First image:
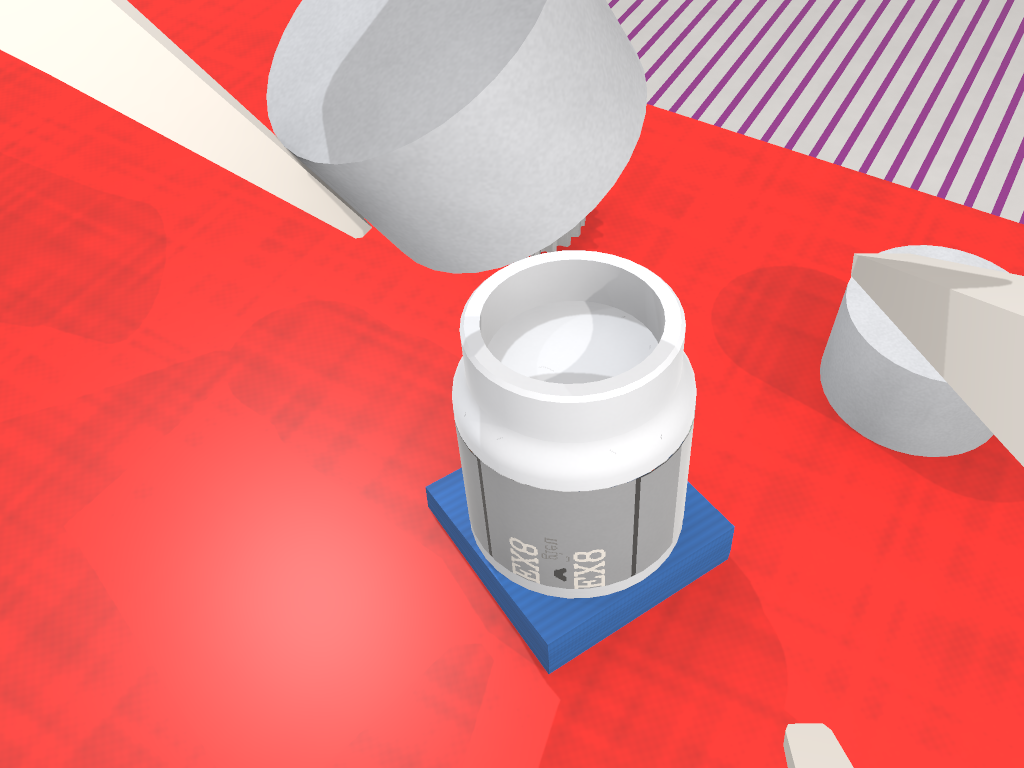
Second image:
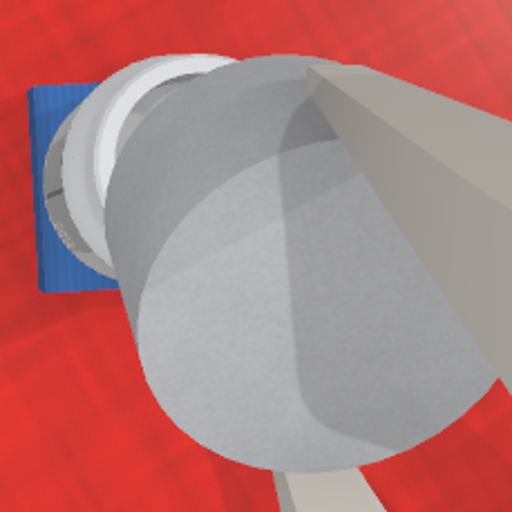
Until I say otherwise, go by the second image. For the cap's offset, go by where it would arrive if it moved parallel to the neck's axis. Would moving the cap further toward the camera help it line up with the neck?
No
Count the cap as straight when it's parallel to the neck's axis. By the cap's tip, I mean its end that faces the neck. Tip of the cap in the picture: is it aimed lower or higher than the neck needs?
higher
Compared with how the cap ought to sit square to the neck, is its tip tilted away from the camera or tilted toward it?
Away from the camera
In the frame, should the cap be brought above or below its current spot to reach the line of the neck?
Above
